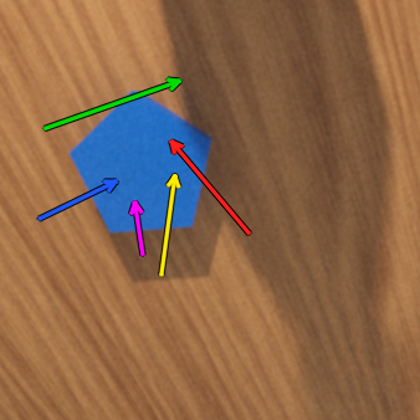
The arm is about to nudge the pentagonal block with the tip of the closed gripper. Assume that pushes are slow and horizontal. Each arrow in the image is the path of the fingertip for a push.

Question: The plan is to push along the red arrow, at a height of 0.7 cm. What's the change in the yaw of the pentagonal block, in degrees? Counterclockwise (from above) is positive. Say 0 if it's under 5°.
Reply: 25
